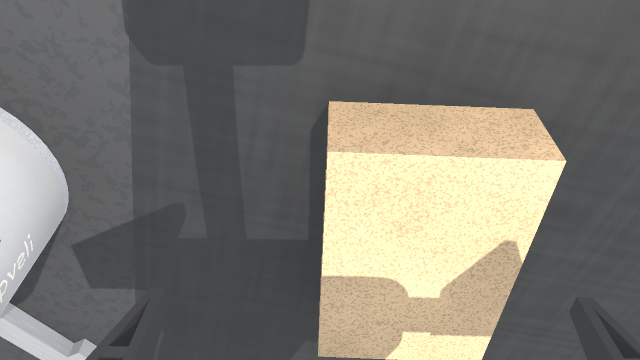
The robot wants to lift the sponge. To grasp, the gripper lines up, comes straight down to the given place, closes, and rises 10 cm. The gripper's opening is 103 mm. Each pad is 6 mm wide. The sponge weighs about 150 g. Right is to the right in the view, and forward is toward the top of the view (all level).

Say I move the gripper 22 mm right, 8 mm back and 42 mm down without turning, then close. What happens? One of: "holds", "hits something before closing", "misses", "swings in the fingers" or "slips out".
holds

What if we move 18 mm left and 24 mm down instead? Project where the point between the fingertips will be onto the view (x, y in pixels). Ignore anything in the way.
(302, 232)

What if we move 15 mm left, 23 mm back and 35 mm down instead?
(314, 256)

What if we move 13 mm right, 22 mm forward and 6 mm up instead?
(435, 260)

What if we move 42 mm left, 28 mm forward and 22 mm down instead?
(206, 157)

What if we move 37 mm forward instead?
(378, 187)
